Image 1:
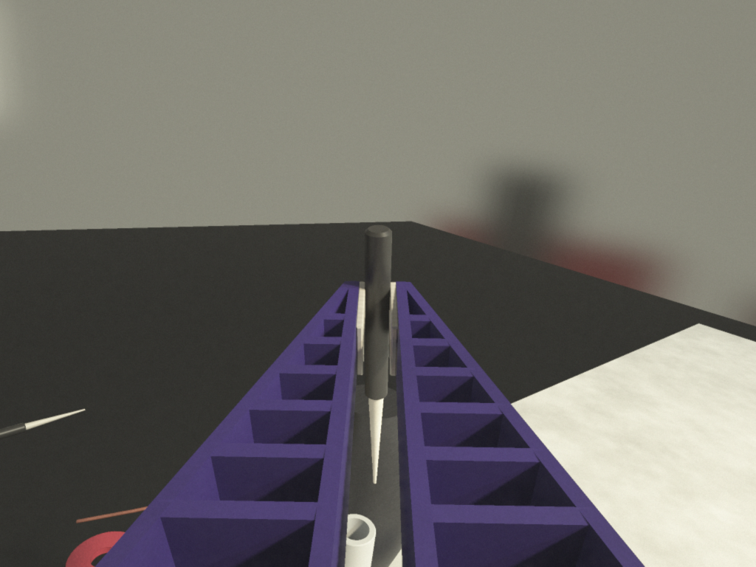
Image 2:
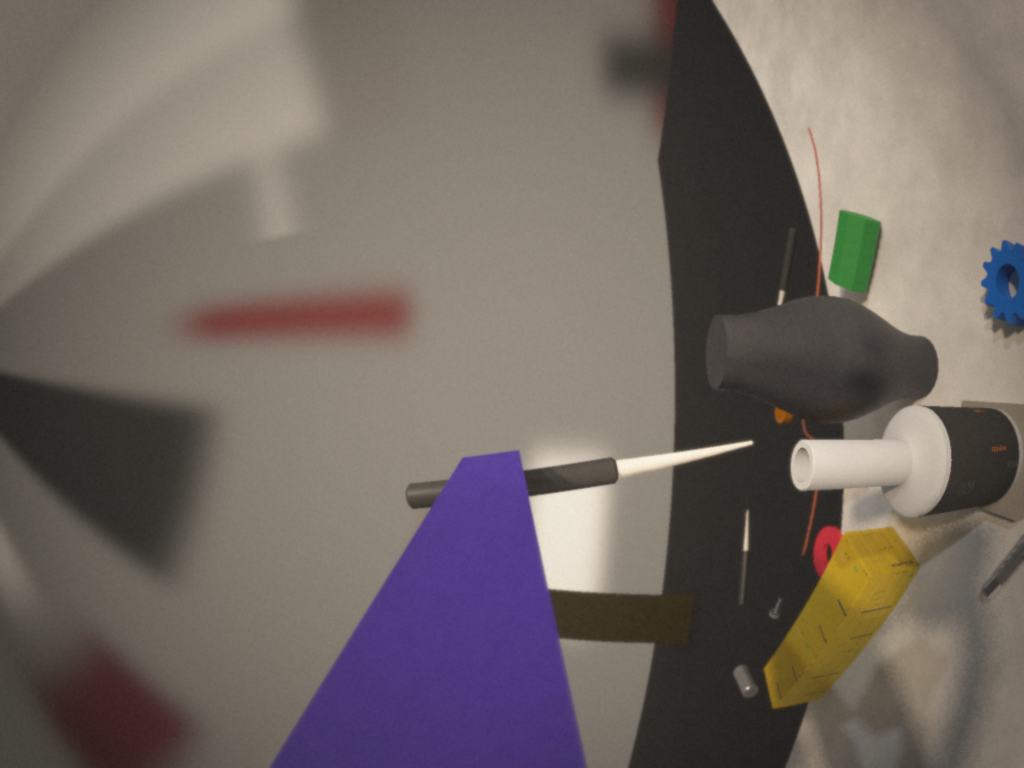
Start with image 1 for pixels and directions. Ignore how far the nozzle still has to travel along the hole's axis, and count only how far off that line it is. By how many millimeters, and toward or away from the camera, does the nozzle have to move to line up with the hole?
5.3 mm toward the camera.
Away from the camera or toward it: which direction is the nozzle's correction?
Toward the camera.
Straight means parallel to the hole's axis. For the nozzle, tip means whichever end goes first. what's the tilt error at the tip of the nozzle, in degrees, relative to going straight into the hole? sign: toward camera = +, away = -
-12°
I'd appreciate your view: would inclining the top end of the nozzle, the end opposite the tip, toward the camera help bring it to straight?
No
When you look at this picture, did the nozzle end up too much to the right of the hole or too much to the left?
right
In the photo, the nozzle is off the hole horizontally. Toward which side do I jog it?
The left side
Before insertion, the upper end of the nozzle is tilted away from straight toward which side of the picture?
Left
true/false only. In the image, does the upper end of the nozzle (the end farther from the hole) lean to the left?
true
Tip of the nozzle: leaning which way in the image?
Right
